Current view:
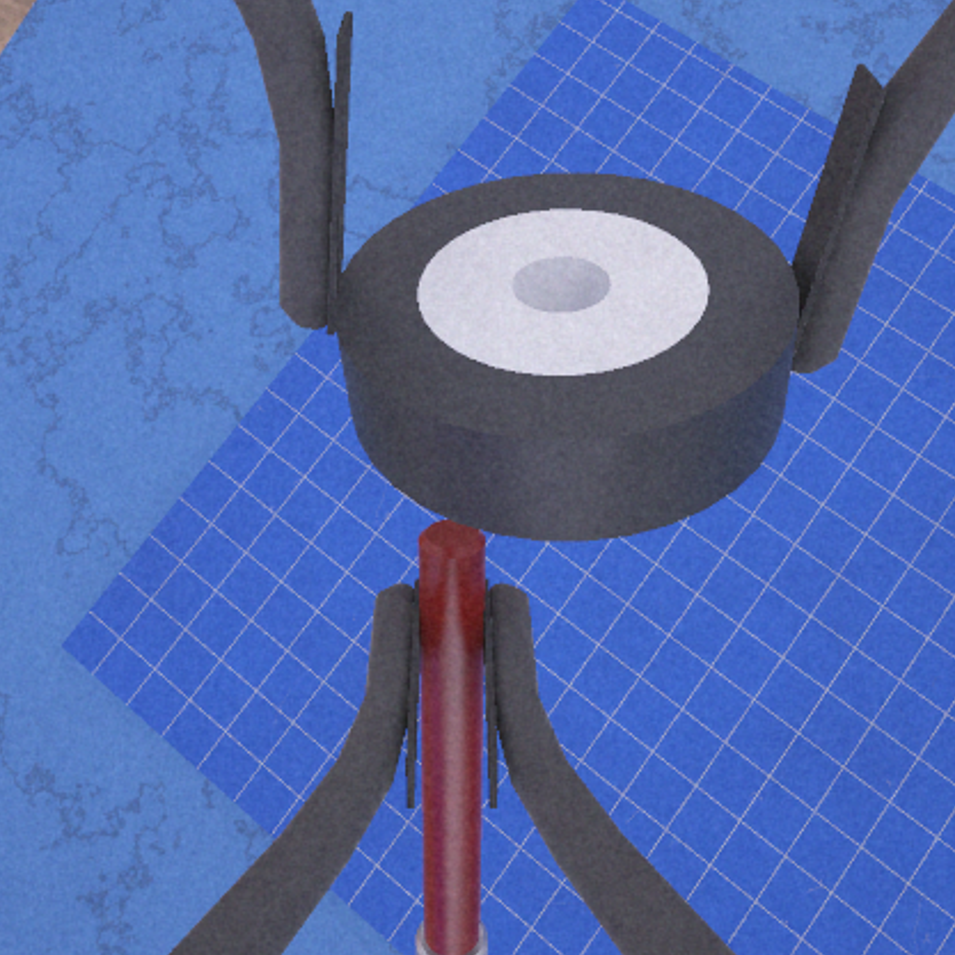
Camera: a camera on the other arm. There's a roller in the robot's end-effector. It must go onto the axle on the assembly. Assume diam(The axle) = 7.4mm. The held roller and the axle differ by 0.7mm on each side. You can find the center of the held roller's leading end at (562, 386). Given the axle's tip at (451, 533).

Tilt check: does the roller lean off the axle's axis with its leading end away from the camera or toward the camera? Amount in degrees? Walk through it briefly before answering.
If it were straight, the roller would be seen about 66° from end-on
It's seen about 50° from end-on
Its tail end leans 66 - 50 = 16° toward the camera, so its leading end points away from the camera
Answer: Away, 16°
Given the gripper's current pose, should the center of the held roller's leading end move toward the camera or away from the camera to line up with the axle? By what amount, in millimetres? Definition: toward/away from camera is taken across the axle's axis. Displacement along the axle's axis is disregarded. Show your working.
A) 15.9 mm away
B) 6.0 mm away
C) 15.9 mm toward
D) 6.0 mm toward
Leading end at (562, 386), axle at (451, 533)
Gap along the axis ≈ 20.7 mm
Pushed straight on, it lands at (554, 568)
Its miss has a component of 31.7 px toward the camera
Scale that way ≈ 5.24 px/mm
Offset = 31.7 / 5.24 = 6.0 mm
Answer: B
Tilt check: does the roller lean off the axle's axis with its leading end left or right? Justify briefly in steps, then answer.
Leading end at (562, 386)
10 mm back along its center line: (561, 301)
If it were straight, that would be at (567, 287)
The difference has a component of 6.9 px left
At about 10.97 px/mm, that's 6.9 / 10.97 = 0.6 mm
Its tail end leans asin(0.6 / 10) = 3° that way, so its leading end points right
Answer: Right
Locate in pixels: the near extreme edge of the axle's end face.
(450, 548)
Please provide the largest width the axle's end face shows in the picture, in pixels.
53 px
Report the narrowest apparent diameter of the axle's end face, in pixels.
29 px
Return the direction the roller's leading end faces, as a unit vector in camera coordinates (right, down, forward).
[0.08, 0.79, 0.61]
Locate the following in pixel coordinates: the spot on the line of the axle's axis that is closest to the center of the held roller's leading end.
(451, 359)
